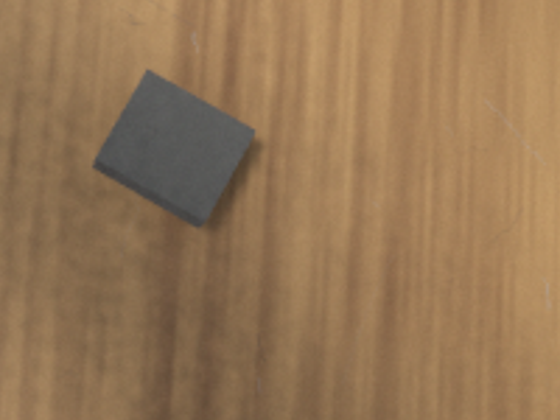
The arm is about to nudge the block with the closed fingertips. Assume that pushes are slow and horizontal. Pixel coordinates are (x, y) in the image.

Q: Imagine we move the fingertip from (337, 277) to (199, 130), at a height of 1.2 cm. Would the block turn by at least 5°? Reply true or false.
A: true
